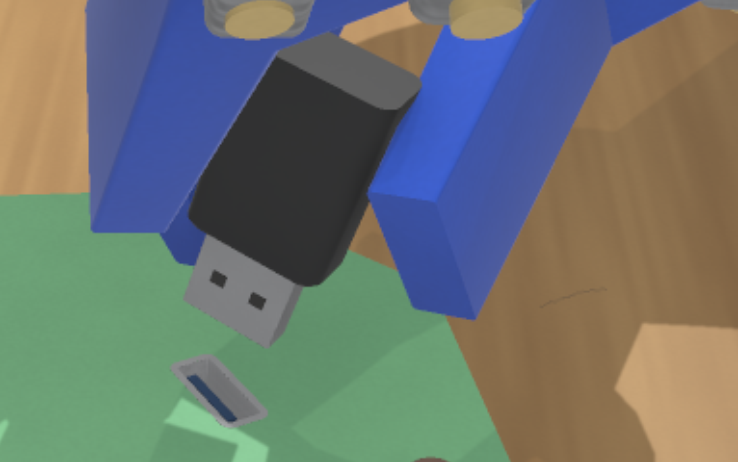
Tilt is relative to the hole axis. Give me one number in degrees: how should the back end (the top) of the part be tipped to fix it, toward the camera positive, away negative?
-4°
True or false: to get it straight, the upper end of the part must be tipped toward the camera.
False
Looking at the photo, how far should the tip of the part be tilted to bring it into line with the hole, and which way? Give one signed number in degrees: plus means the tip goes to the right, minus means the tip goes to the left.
10°
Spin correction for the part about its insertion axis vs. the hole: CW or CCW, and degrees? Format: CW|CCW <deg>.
CW 29
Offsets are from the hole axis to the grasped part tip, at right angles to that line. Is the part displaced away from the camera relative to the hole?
No
